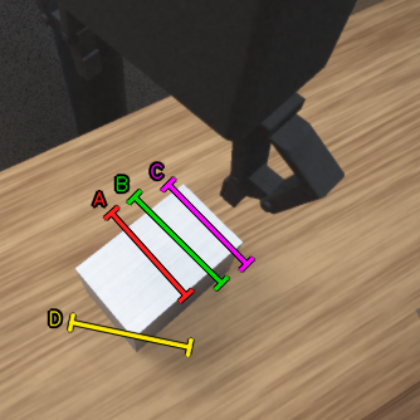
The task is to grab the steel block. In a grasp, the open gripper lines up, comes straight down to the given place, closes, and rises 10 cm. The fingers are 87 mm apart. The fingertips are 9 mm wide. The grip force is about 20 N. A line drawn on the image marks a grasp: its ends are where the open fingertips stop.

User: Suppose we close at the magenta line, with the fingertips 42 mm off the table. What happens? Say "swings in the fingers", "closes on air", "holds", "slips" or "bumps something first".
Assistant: slips
